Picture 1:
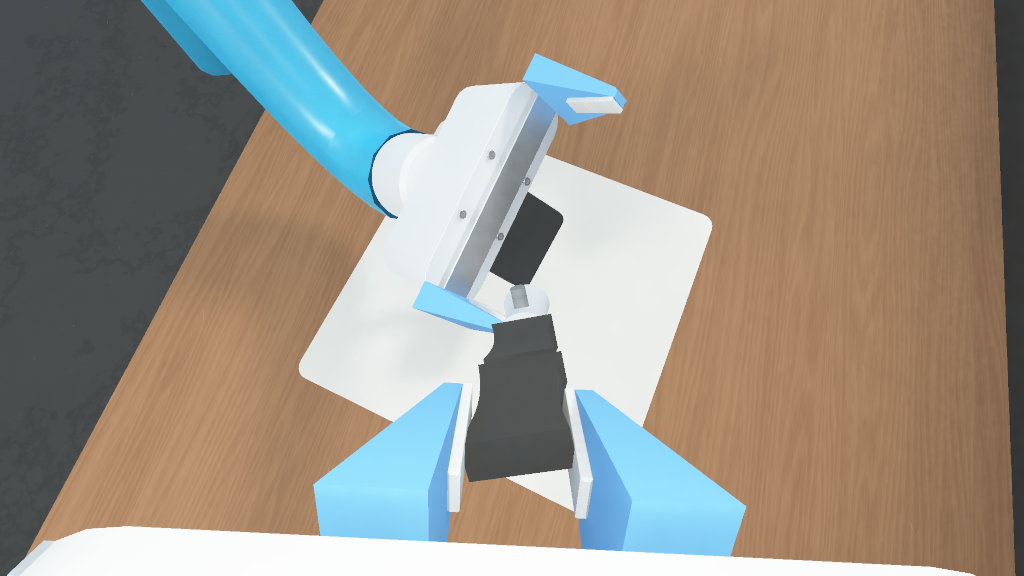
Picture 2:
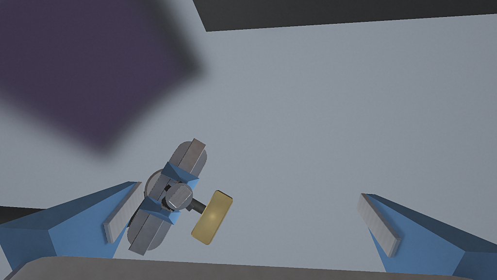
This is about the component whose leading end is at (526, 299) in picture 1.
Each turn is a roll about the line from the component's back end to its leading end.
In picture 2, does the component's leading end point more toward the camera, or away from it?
toward
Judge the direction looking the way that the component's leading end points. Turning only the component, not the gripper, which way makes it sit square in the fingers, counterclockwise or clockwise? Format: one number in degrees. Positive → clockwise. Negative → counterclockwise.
15
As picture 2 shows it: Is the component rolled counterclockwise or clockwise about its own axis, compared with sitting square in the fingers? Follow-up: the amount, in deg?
15 deg clockwise
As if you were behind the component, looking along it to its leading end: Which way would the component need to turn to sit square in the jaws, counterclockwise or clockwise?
clockwise
